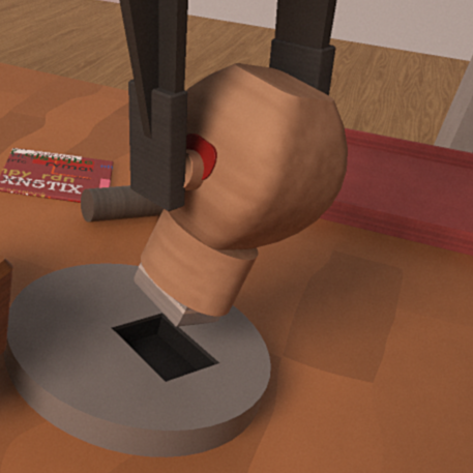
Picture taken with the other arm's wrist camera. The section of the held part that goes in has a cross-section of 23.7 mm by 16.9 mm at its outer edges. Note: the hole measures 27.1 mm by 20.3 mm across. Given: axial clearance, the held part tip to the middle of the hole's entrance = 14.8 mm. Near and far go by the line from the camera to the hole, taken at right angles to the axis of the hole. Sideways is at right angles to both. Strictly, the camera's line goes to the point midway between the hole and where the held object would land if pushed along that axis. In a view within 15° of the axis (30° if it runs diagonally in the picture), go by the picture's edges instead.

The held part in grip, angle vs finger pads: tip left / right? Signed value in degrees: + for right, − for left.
-19
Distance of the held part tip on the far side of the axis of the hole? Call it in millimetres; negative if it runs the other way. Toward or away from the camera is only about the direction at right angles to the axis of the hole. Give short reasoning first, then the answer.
Tip at (173, 301), hole at (163, 344)
Gap along the axis ≈ 14.8 mm
Pushed straight in, it lands at (164, 338)
Its miss has a component of 6.8 px farther from the camera
Scale that way ≈ 1.82 px/mm
Offset = 6.8 / 1.82 = 3.7 mm
=> +3.7
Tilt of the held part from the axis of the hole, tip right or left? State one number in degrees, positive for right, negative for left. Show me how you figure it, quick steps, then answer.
Tip at (173, 301)
50 mm back along its center line: (243, 162)
If it were straight, that would be at (209, 157)
The difference has a component of 34.7 px right
At about 3.74 px/mm, that's 34.7 / 3.74 = 9.3 mm
Its tail end leans asin(9.3 / 50) = 11° that way, so its tip points left
=> -11
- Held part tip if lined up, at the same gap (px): (172, 308)
